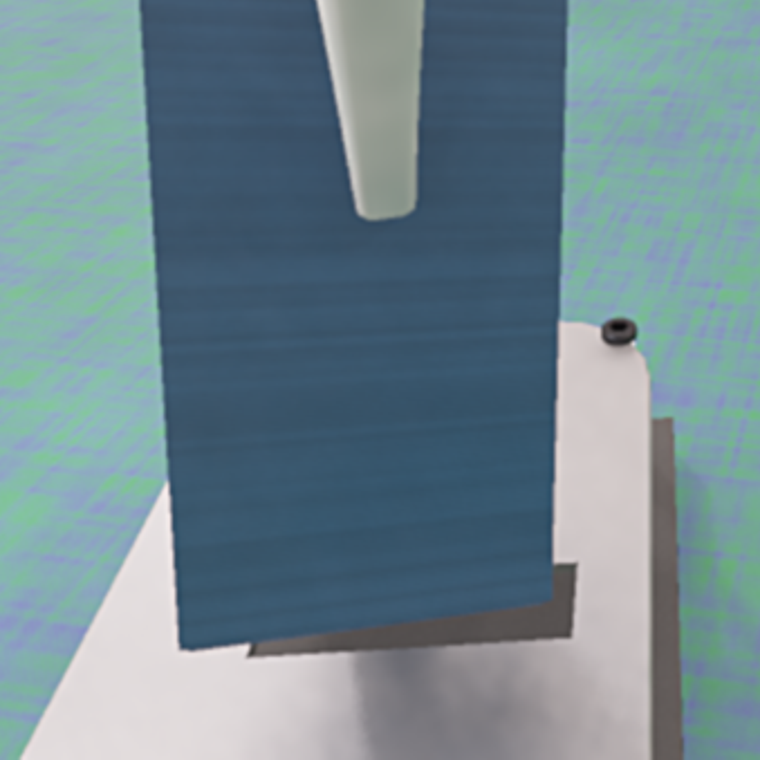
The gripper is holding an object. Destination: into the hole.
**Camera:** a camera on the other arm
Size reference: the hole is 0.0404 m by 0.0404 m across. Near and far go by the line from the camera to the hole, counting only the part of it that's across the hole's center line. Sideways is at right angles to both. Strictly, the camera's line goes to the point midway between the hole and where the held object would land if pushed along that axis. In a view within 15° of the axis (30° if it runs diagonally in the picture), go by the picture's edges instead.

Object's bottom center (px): [371, 544]
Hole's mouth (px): [437, 528]
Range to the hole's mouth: 16.8 cm
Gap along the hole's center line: 9.6 mm
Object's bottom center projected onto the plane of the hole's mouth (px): [383, 596]
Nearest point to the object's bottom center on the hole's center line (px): [427, 478]
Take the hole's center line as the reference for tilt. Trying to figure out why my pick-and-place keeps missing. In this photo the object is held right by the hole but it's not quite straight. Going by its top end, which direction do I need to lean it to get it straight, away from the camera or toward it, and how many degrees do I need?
Toward the camera, 14.6°
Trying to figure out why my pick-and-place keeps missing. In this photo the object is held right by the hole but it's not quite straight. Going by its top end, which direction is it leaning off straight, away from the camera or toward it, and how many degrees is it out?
Away from the camera, 14.6°
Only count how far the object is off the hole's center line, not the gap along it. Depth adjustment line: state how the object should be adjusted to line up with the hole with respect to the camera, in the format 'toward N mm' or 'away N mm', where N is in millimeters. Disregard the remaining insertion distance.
away 9.4 mm
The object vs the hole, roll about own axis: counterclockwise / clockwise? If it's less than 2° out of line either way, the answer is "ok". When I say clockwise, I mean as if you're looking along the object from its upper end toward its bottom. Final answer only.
Counterclockwise
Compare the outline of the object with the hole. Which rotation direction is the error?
Counterclockwise
